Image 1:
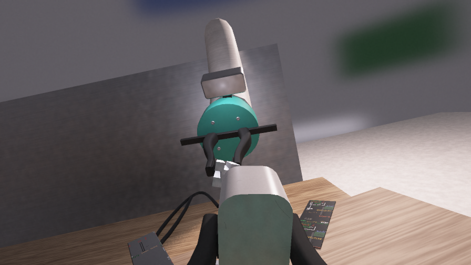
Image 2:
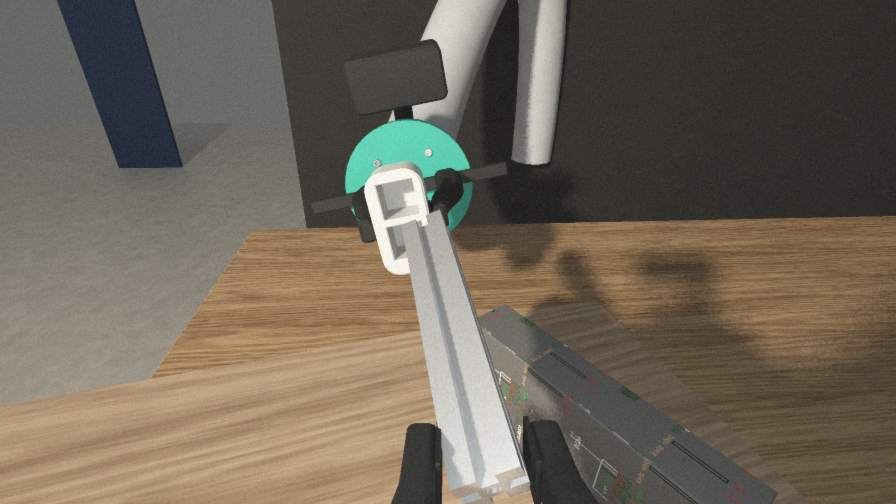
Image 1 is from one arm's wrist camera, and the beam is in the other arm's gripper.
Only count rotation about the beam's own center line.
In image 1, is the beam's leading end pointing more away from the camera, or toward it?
toward
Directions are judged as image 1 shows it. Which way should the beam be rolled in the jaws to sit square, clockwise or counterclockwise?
counterclockwise
